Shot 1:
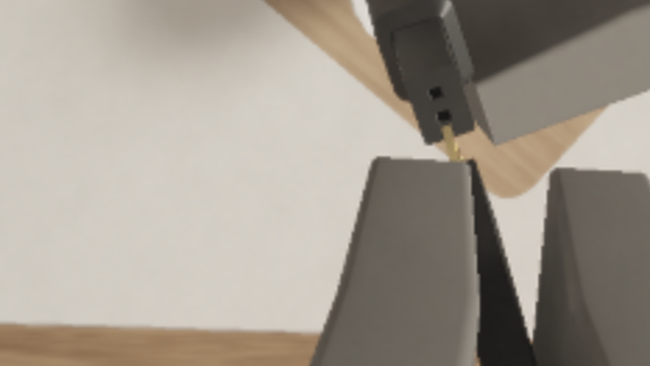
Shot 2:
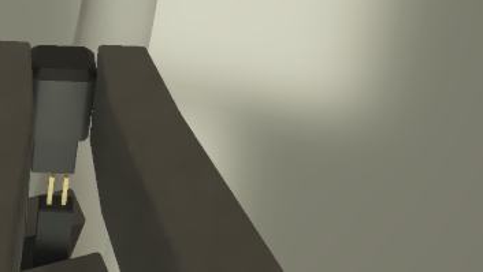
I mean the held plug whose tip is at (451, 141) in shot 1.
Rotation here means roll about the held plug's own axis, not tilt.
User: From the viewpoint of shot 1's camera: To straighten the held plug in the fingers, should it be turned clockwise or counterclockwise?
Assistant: Clockwise
